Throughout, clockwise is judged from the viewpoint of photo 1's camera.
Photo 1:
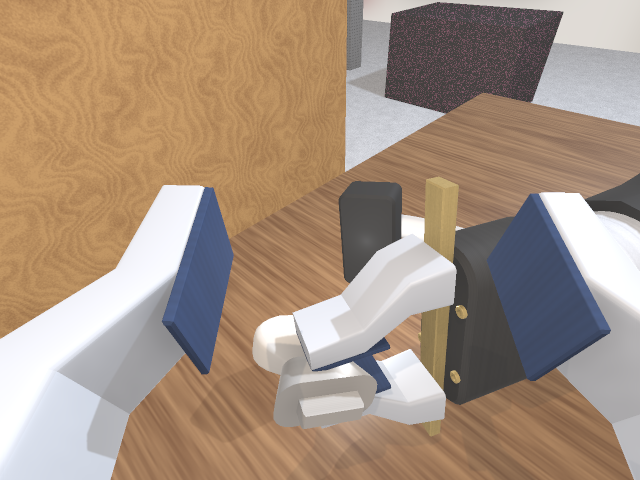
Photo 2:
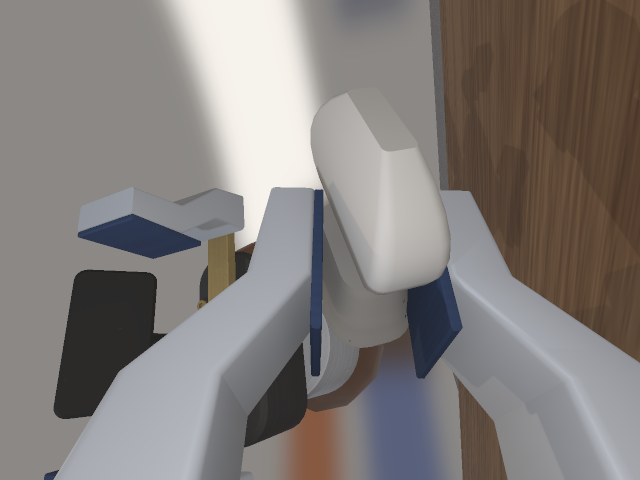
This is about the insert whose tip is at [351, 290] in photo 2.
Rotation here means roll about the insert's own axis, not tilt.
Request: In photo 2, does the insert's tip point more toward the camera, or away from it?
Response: Away

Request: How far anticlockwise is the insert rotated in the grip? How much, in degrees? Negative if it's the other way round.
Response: -16

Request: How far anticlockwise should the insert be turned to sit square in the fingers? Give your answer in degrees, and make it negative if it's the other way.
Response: 16
